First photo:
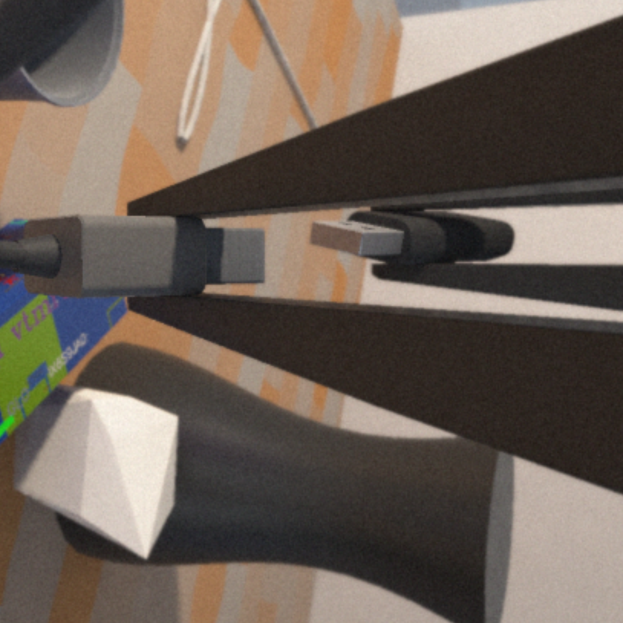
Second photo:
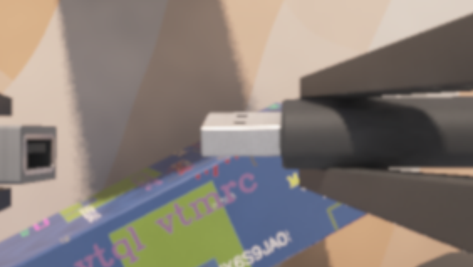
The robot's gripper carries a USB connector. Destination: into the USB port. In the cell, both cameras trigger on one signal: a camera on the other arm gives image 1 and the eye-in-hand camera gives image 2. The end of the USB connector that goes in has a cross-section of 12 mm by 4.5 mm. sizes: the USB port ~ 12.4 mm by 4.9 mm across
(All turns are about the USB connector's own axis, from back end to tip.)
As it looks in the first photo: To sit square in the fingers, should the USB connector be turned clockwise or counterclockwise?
counterclockwise
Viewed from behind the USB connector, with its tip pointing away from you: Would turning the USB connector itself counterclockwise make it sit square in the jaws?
no
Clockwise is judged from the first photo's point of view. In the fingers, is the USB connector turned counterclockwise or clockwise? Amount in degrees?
clockwise, 12°
